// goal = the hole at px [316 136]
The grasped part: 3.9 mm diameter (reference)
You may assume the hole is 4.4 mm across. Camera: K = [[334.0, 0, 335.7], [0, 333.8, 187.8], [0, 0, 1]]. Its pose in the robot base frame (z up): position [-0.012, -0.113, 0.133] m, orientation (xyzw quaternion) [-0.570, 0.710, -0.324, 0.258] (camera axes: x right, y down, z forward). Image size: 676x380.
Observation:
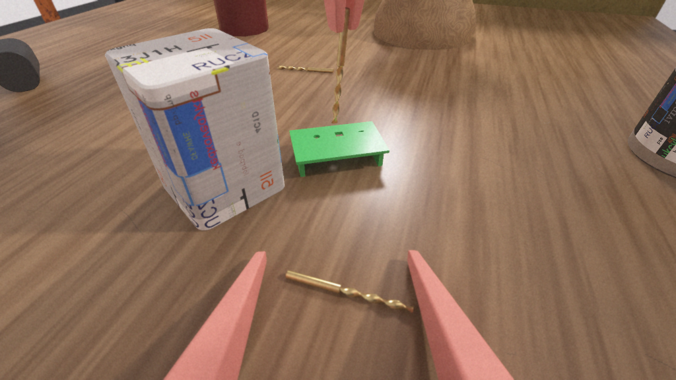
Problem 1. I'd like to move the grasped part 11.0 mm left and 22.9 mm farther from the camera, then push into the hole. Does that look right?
Not yet. Tilt the grasped part's tail end 5° left and 2° closer to the camera, pivoting on its bottom. Then make that move, and push it straight in.
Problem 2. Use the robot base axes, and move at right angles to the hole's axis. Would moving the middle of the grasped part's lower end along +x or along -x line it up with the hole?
+x
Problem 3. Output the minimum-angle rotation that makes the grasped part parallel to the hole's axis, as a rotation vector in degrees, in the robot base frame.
[-6, -1, 0]
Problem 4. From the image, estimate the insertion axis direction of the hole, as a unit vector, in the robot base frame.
[0.00, 0.00, -1.00]
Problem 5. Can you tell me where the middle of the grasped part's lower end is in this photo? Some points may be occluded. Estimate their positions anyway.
(334, 122)
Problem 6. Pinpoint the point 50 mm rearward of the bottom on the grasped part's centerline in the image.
(344, 26)
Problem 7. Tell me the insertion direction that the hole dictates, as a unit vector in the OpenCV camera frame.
[0.00, 0.75, 0.66]
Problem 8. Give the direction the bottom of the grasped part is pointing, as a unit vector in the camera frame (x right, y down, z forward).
[-0.09, 0.78, 0.62]
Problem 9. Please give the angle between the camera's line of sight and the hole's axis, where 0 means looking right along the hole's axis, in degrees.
58°
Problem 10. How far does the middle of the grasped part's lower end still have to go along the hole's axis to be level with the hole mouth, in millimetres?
23.3 mm
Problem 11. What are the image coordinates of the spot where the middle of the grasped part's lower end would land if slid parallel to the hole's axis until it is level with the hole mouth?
(334, 156)
